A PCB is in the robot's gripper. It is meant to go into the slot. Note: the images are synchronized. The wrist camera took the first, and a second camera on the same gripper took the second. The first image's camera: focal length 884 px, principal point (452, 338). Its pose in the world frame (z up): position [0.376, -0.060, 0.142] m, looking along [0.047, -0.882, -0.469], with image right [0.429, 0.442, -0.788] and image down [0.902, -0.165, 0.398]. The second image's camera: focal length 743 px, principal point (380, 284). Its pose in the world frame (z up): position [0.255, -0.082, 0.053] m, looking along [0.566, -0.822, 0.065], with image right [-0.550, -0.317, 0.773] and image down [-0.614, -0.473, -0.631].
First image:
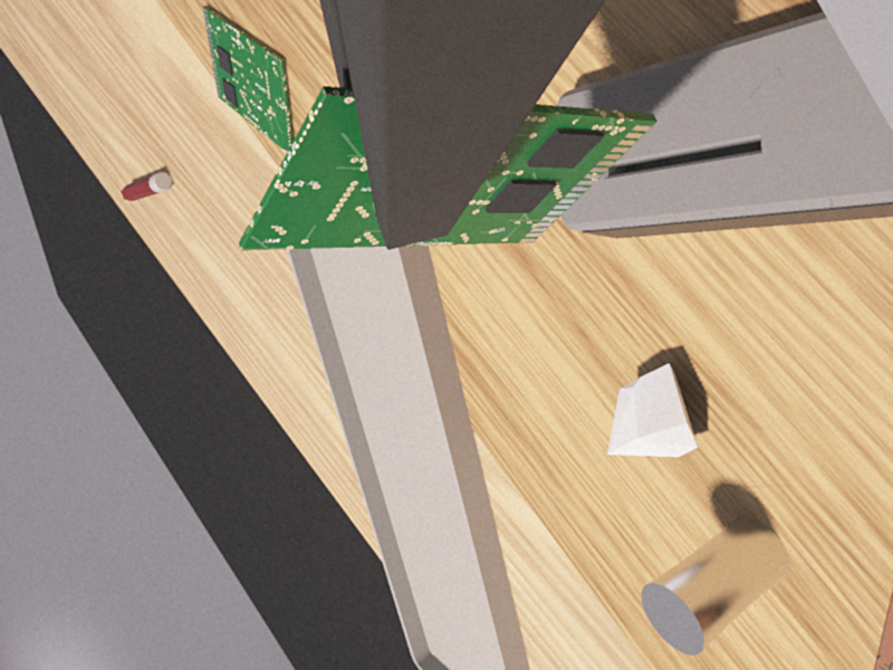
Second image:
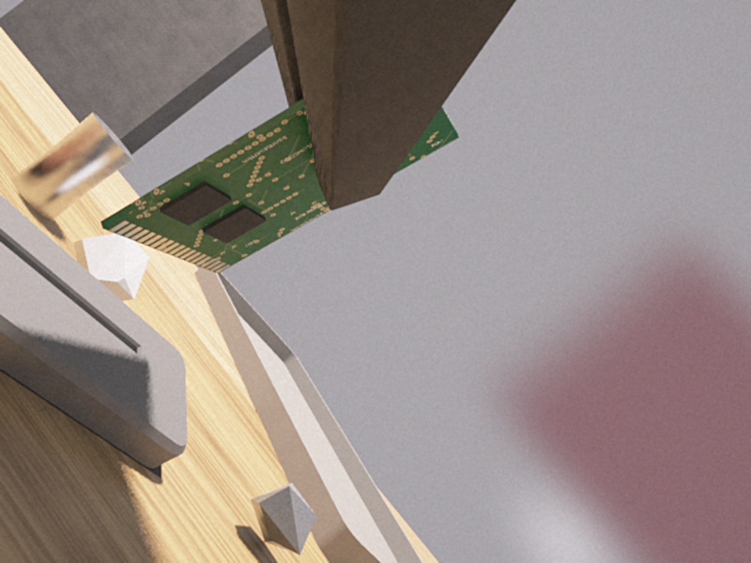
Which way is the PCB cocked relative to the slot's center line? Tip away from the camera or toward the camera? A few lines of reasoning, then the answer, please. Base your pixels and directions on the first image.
If it were straight, the PCB would be seen about 49° from end-on
It's seen about 47° from end-on
Its back end leans 49 - 47 = 2° toward the camera, so its tip points away from the camera
Final answer: away
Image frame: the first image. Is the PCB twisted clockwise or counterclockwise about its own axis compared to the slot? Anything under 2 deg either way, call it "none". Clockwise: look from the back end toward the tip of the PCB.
counterclockwise
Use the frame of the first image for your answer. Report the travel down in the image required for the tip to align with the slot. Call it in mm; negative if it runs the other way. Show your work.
Tip at (588, 184), slot at (675, 158)
Gap along the axis ≈ 18.9 mm
Pushed straight in, it lands at (662, 182)
Its miss has a component of 24.1 px down in the image
Scale that way ≈ 5.22 px/mm
Offset = 24.1 / 5.22 = 4.6 mm
Final answer: -4.6
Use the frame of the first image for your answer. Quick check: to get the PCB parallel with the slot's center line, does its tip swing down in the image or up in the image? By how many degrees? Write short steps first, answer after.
Tip at (588, 184)
50 mm back along its center line: (348, 178)
If it were straight, that would be at (344, 187)
The difference has a component of 9.0 px up in the image
At about 6.53 px/mm, that's 9.0 / 6.53 = 1.4 mm
Its back end leans asin(1.4 / 50) = 2° that way, so its tip points down in the image
Final answer: up, 2 deg
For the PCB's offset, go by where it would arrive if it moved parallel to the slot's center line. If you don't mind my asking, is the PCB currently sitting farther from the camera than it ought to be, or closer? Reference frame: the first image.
farther
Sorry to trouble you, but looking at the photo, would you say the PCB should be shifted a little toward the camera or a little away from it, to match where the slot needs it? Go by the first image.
toward
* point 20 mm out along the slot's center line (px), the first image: (596, 158)
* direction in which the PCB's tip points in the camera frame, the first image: [0.83, -0.08, 0.55]
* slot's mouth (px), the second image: (74, 296)
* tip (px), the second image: (165, 251)
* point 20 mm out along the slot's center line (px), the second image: (158, 250)
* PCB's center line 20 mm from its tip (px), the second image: (247, 203)
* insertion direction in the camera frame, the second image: [-0.88, 0.45, 0.16]
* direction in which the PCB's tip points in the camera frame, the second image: [-0.86, 0.46, 0.20]
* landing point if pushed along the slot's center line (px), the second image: (89, 293)
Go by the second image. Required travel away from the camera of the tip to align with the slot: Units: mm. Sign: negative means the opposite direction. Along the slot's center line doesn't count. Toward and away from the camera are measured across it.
-5.5
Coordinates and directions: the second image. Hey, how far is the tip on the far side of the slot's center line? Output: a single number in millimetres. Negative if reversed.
5.5
